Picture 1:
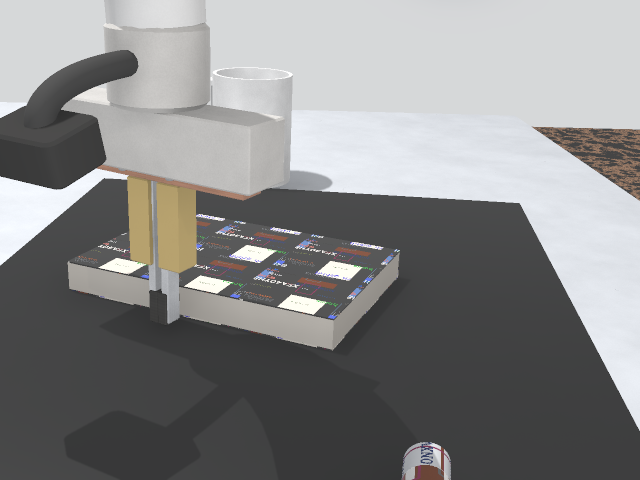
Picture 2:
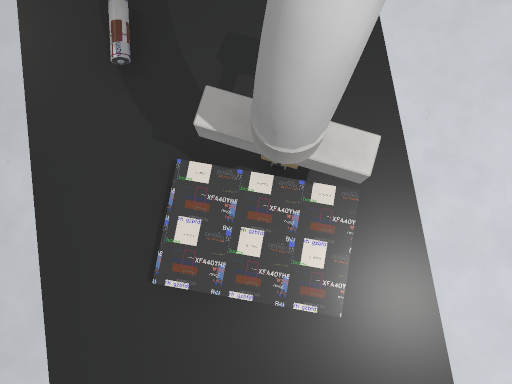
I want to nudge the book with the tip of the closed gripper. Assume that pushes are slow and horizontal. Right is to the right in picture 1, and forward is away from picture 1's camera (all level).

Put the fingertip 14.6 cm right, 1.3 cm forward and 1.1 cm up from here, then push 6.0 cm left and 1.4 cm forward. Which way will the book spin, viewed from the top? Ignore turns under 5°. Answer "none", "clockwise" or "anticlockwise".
clockwise
